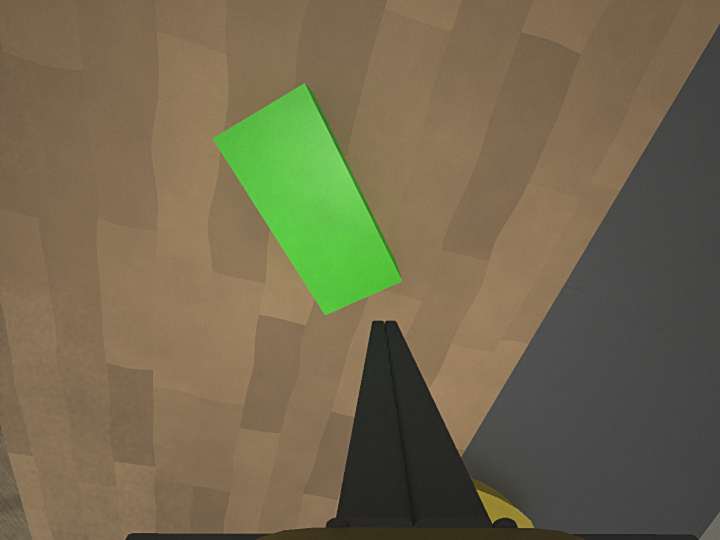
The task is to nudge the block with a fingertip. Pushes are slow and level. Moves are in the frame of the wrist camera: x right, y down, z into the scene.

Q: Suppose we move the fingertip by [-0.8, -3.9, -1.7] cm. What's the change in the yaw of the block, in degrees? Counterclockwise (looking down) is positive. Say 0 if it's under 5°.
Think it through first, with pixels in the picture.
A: The push goes from [383, 328] to [368, 249].
In the picture, it goes mostly up.
The center of mass is at [319, 210].
The push's line passes right of the center of mass.
Pushing up, right of the center of mass, turns it counterclockwise.
Answer: 11
